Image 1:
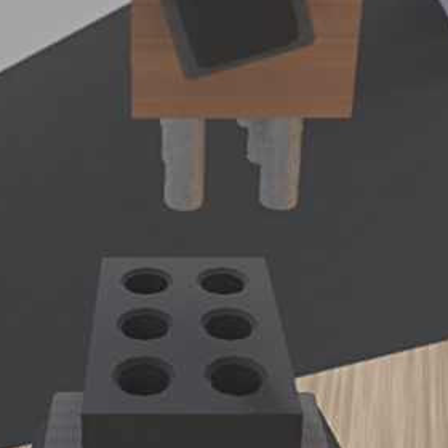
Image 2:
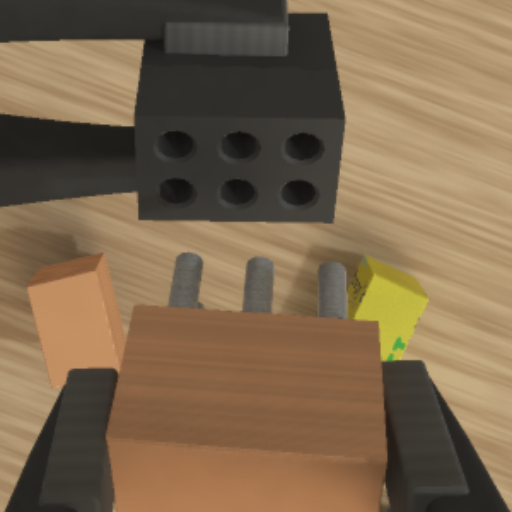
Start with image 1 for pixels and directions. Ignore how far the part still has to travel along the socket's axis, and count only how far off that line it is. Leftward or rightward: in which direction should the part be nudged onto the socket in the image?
Leftward
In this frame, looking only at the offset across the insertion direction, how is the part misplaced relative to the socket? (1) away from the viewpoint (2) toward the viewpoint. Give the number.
1
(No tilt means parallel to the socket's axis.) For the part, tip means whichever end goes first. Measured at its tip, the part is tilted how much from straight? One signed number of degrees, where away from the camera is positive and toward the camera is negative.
+5°
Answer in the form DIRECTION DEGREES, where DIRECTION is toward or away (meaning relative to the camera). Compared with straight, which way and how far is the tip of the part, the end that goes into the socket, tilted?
away 5
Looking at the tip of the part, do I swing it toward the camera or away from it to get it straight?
Toward
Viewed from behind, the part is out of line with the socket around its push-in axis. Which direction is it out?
Counterclockwise
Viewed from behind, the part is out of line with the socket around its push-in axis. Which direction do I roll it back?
Clockwise
